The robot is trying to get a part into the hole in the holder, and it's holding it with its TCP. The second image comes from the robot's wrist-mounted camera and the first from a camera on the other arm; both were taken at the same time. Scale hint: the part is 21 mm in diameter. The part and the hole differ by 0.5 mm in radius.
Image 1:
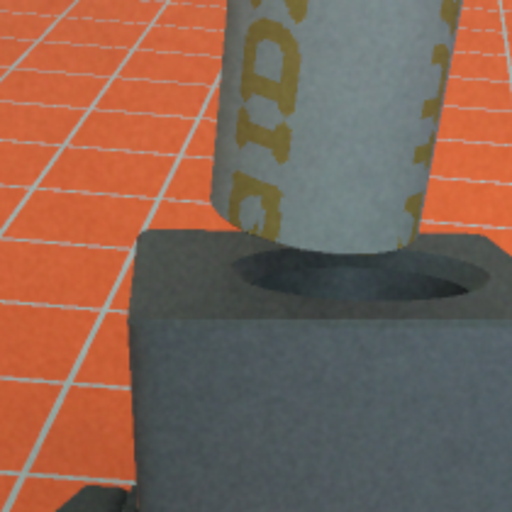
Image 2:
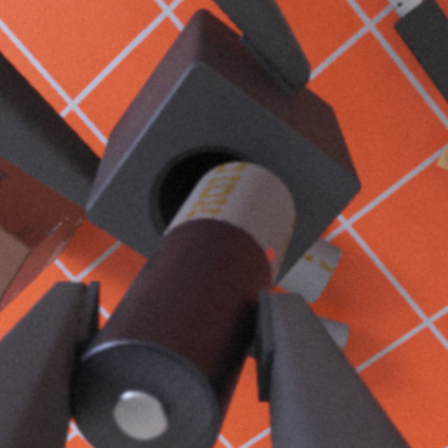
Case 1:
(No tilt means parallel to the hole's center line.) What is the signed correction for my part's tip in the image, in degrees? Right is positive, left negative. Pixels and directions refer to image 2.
-12°
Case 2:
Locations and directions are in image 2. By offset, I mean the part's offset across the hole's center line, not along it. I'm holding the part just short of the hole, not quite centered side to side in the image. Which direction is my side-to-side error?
Rightward.
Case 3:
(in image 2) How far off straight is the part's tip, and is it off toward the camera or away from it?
2°, away from the camera
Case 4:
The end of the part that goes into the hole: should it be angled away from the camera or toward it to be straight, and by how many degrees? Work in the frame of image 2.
Toward the camera, 2°
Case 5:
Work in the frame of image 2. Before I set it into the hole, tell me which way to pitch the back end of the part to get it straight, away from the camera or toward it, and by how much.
Away from the camera by 2°
